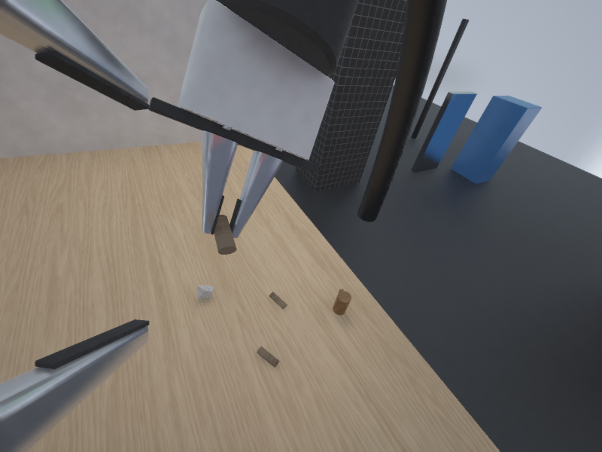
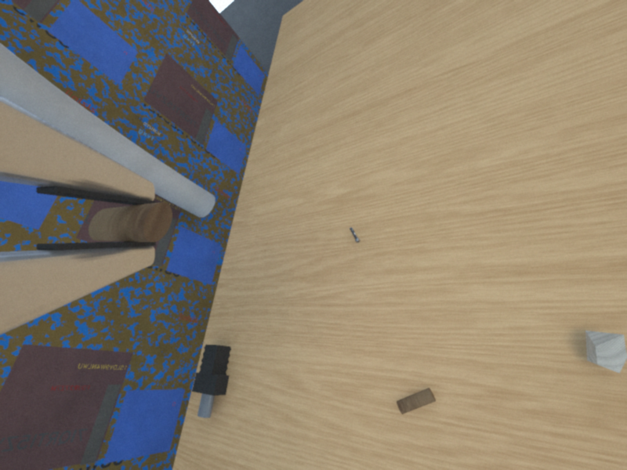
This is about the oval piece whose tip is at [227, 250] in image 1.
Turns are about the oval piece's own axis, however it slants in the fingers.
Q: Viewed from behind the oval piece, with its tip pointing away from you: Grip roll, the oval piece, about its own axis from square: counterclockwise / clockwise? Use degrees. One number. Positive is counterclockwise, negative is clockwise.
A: -23
